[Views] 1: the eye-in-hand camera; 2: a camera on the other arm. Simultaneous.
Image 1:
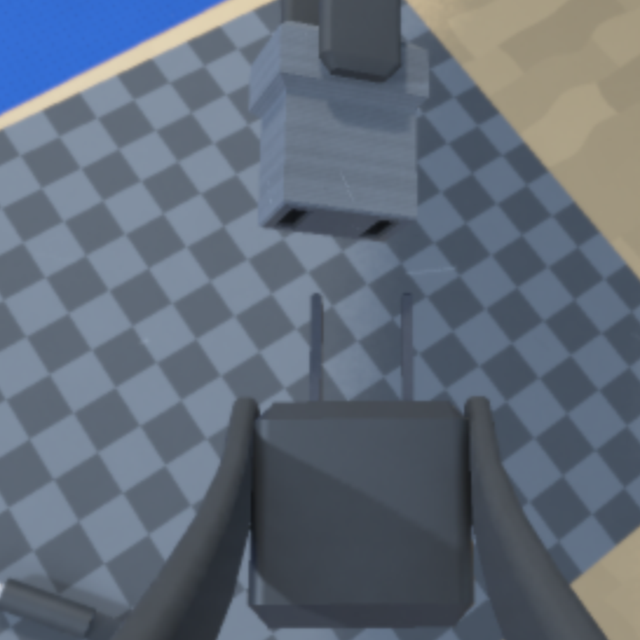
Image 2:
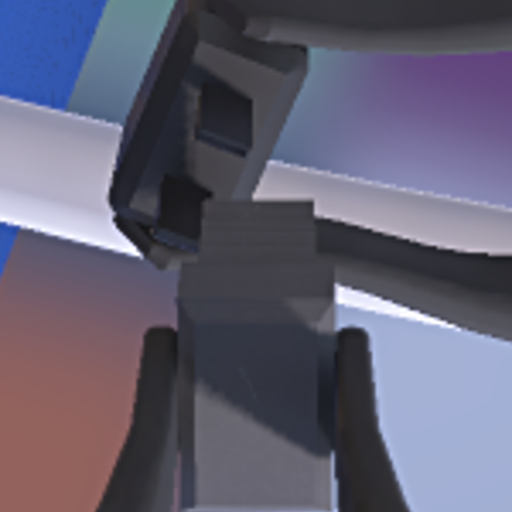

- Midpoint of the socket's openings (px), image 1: [336, 224]
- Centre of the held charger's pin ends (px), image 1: [361, 298]
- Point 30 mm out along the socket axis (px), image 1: [335, 444]
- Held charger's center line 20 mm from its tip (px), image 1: [361, 441]
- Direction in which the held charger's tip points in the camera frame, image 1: [-0.01, -0.93, 0.37]
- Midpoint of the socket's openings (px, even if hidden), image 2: [258, 281]
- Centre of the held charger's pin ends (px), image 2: [201, 194]
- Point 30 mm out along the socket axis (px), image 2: [260, 170]
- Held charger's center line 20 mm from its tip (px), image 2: [207, 127]
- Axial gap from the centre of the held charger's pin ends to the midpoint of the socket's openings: 8 mm
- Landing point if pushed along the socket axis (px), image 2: [197, 226]
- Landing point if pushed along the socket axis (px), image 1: [361, 242]
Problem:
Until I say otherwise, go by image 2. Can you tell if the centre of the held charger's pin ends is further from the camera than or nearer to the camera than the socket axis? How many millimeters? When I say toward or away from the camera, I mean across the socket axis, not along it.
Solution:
6 mm nearer
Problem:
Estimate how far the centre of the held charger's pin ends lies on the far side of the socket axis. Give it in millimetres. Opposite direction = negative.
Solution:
-6
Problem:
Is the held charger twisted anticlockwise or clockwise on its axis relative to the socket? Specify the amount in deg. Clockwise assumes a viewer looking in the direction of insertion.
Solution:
22° anticlockwise
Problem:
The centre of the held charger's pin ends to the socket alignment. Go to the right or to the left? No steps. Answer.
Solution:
Right
